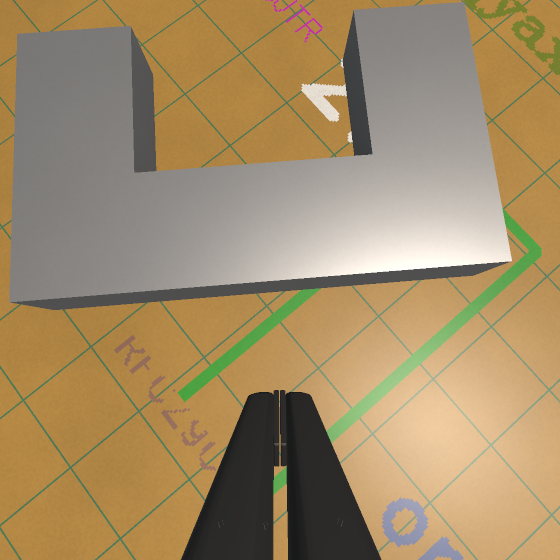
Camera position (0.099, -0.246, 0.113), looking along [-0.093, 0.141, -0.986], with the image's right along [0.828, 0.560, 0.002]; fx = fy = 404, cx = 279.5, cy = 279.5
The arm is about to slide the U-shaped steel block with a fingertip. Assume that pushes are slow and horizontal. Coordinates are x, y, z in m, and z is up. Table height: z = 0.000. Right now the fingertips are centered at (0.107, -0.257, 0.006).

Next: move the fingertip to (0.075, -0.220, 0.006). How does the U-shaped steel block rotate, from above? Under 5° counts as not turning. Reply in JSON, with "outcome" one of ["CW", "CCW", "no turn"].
{"outcome": "no turn"}

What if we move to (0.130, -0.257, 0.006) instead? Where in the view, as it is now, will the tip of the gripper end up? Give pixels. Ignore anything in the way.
(354, 454)
